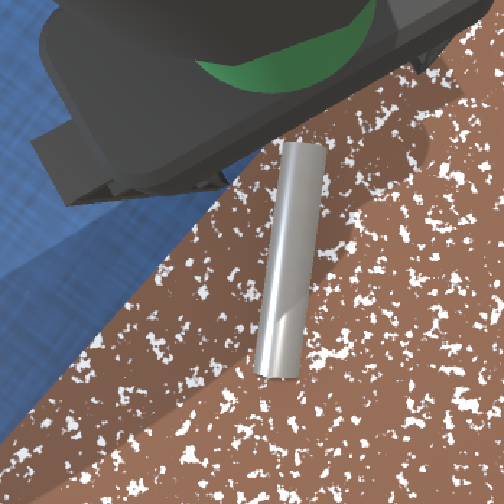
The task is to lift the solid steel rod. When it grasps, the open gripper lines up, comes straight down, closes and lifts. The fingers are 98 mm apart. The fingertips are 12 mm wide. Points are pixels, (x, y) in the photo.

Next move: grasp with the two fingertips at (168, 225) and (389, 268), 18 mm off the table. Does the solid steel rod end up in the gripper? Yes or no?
No
